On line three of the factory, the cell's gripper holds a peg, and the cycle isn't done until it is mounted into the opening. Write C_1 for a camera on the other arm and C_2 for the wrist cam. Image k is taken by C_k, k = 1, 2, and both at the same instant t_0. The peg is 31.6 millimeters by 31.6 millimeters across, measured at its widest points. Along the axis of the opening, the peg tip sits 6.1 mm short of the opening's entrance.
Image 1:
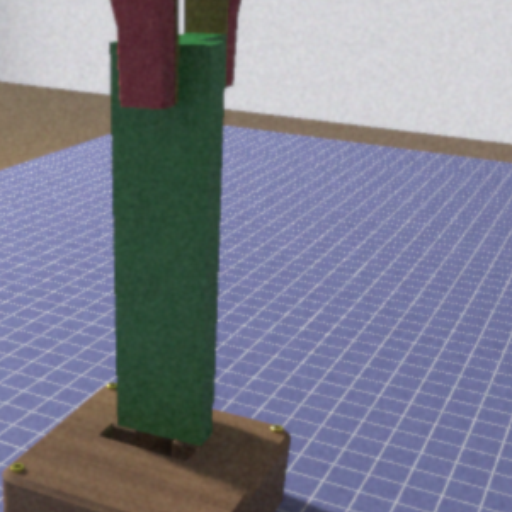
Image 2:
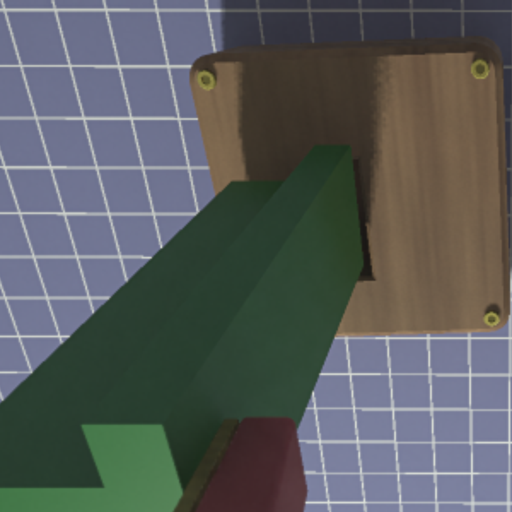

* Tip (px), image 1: [178, 416]
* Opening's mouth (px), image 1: [162, 427]
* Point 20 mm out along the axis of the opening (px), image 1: [165, 376]
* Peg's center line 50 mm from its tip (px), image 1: [180, 280]
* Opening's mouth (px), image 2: [306, 223]
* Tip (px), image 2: [297, 207]
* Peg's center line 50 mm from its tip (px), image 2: [241, 285]
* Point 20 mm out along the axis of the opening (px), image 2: [288, 246]
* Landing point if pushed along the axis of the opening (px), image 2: [302, 201]
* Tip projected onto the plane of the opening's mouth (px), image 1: [177, 431]
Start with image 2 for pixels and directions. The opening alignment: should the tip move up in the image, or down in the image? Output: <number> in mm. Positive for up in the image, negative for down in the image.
-6
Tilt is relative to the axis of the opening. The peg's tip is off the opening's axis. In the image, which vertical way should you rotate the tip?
Down
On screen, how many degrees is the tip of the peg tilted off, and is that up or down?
3.0°, up
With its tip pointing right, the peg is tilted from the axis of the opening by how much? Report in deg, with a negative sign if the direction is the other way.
-0.3
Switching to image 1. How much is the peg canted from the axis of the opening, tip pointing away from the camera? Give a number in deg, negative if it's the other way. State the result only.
-0.9
